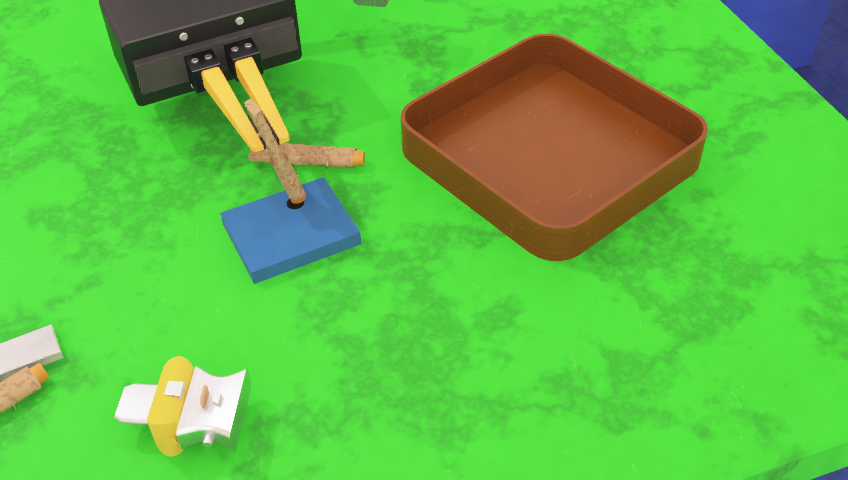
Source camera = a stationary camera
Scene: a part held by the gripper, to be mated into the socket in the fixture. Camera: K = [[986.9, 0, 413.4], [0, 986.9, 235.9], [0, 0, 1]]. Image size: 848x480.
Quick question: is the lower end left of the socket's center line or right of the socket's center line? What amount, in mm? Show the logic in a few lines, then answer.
Lower end at (298,198), socket at (295,203)
Gap along the axis ≈ 1.2 mm
Pushed straight in, it lands at (298,199)
Its miss has a component of 4.1 px right
Scale that way ≈ 1.78 px/mm
Offset = 4.1 / 1.78 = 2.3 mm
Answer: 2.3 mm right
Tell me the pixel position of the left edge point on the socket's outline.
(286,204)
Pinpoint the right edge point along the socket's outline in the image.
(304,201)
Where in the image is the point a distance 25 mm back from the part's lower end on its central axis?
(282,166)
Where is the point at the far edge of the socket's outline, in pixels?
(294,196)
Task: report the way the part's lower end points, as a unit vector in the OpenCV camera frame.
[0.27, 0.66, 0.70]
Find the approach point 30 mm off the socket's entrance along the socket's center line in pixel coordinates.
(289,163)
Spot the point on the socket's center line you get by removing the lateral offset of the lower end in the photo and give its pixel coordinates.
(295,201)
